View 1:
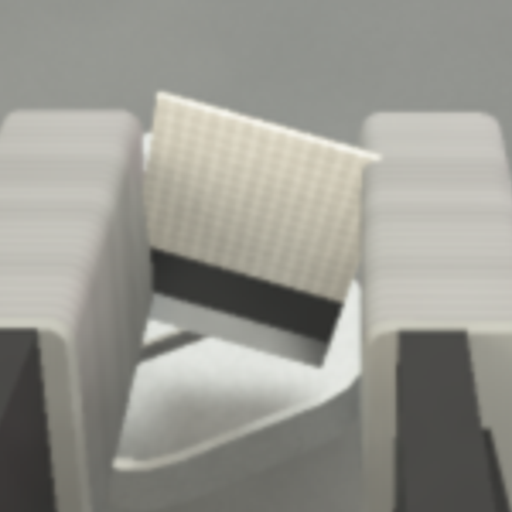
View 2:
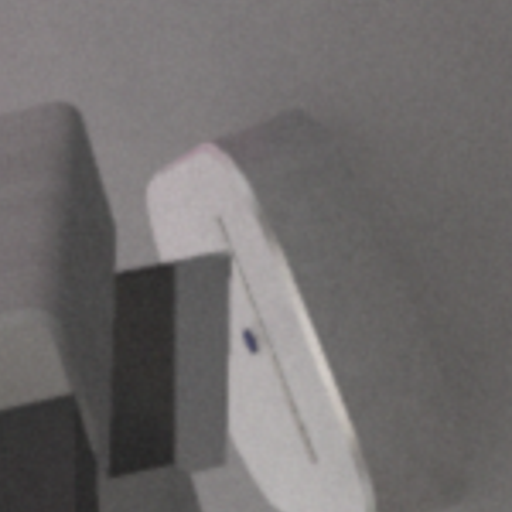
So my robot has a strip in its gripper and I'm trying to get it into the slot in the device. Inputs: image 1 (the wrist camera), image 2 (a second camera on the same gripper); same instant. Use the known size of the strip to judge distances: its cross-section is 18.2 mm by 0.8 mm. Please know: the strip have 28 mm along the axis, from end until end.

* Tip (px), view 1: (223, 337)
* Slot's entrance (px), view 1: (208, 327)
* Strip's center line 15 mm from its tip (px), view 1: (249, 233)
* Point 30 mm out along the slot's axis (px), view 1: (182, 98)
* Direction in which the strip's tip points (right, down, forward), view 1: [-0.20, 0.71, 0.67]
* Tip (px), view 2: (227, 361)
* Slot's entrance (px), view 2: (265, 340)
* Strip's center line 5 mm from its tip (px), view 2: (160, 376)
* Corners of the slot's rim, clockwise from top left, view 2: (215, 221), (220, 219), (316, 461), (310, 459)
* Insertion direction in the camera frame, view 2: [0.91, -0.35, 0.20]
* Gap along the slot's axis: 4.2 mm
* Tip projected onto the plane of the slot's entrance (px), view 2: (280, 338)
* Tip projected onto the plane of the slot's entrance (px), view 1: (226, 364)
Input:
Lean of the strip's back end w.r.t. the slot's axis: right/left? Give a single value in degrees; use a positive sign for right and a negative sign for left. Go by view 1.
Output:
11
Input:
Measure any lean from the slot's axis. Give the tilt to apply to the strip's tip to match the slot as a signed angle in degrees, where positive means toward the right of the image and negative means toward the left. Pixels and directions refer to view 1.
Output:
+11°
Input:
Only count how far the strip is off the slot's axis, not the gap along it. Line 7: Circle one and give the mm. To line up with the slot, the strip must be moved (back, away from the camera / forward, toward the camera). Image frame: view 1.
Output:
Back, away from the camera, 4.2 mm
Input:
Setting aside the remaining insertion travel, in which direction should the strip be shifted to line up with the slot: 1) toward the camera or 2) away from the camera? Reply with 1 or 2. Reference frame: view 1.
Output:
2
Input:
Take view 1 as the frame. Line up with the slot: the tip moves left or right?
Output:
Left
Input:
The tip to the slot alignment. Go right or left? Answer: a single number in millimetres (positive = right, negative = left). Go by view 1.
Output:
-1.3
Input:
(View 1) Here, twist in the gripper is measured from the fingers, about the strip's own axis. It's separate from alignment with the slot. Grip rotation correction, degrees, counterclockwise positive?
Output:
+11°
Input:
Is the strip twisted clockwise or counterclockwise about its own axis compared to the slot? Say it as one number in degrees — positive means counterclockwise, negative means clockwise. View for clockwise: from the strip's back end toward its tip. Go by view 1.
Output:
-36
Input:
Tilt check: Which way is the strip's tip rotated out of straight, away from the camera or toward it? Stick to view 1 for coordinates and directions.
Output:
The tip is rotated 3° away from the camera.
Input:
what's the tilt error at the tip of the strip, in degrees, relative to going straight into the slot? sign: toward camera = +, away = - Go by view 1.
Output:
-3°
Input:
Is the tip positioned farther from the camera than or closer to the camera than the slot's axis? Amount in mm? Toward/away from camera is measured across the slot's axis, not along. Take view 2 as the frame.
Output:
4.4 mm closer
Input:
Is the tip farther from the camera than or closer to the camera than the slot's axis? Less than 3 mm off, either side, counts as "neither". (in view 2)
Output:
Closer
